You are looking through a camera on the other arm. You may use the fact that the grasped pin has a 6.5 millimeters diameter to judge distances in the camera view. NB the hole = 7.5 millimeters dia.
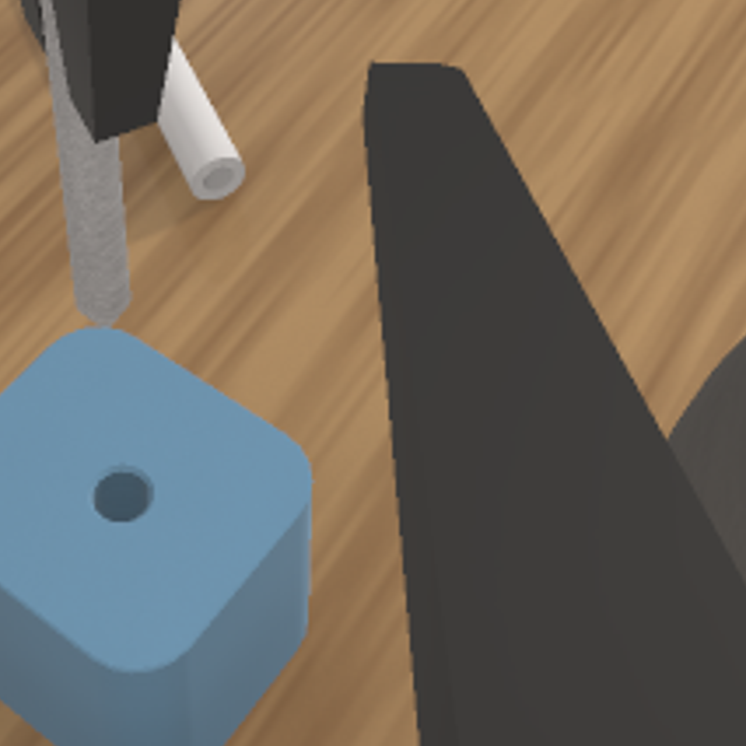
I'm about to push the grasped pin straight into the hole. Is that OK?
Yes. It's lined up and straight, so push it straight in.
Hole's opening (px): (120, 494)
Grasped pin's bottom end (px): (104, 318)
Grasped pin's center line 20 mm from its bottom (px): (93, 203)
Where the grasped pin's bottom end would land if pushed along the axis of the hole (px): (121, 493)
